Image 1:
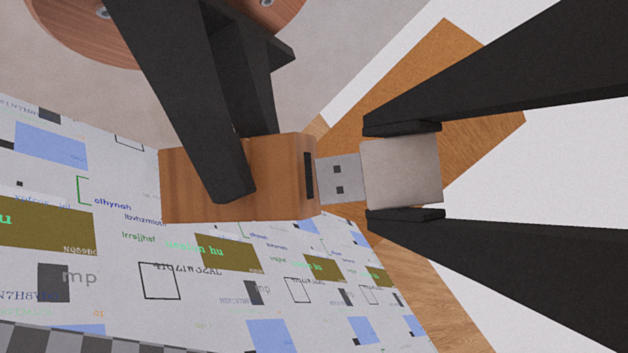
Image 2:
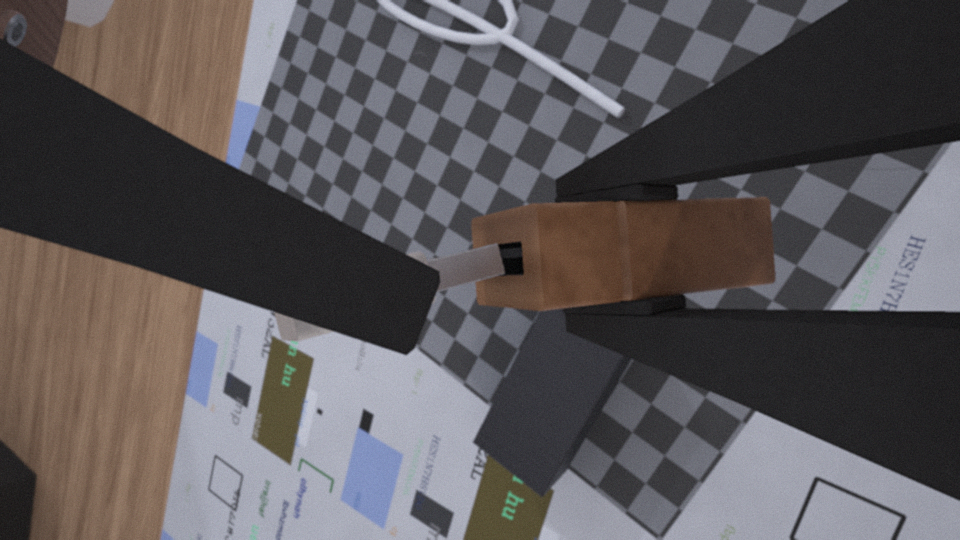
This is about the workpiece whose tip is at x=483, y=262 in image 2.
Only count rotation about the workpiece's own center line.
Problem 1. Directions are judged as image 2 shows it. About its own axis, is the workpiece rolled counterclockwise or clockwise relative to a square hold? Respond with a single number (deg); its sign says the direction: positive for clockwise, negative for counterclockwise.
-4

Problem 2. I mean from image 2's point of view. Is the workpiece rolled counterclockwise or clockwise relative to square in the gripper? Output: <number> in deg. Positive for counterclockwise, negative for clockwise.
+4

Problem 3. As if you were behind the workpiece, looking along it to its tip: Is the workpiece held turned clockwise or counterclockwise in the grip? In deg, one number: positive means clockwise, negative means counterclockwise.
-4

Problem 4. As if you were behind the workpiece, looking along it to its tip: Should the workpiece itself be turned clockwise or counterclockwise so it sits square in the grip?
Clockwise
